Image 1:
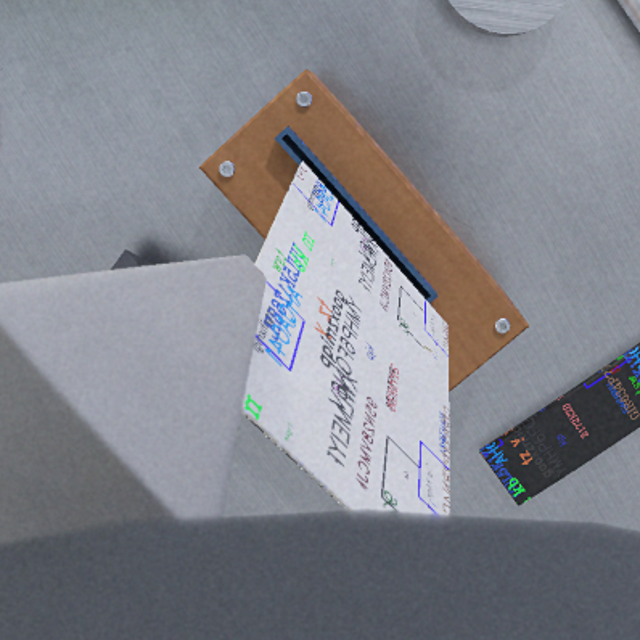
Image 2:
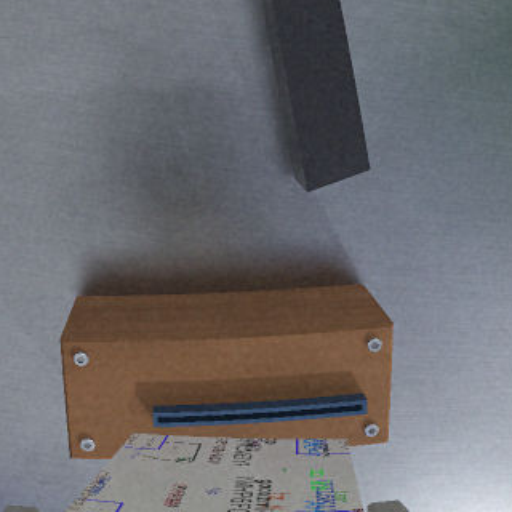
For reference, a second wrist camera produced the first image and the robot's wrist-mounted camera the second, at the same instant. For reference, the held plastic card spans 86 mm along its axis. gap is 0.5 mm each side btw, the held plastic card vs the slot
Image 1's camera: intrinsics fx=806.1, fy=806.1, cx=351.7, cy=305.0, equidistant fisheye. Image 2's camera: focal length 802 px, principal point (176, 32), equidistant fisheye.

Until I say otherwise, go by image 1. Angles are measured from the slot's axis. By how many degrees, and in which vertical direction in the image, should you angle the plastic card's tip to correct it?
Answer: 15° down

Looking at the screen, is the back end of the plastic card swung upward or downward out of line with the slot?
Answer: downward

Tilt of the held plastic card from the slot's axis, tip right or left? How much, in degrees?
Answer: Right, 5°

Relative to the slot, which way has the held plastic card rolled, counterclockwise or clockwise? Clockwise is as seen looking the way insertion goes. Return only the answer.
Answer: Clockwise

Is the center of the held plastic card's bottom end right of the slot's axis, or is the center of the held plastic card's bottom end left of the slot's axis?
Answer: Right

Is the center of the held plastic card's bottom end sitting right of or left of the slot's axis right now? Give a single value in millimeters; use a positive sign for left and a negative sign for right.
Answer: -5

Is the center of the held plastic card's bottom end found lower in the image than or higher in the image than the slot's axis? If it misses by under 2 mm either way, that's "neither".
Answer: Lower

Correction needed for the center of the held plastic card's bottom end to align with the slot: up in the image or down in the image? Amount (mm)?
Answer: Up, 5 mm
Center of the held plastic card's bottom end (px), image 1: (377, 247)
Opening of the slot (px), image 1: (357, 218)
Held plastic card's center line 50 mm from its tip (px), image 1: (359, 364)
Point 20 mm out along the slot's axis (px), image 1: (357, 230)
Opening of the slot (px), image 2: (261, 415)
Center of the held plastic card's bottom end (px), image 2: (238, 439)
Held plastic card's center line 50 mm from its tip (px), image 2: (220, 503)
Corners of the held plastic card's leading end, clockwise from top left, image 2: (138, 433), (341, 438), (341, 442), (138, 436)
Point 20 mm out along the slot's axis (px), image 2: (269, 450)
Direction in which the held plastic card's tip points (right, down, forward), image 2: [0.15, 0.24, 0.96]
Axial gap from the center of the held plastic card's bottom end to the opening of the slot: 13 mm
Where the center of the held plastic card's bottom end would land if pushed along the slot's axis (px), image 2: (235, 417)
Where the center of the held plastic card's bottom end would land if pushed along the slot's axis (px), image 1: (376, 238)

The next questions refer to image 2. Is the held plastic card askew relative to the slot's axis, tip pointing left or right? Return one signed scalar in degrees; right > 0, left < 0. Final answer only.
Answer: 6

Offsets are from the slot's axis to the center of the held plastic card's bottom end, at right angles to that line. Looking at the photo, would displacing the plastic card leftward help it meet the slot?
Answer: No
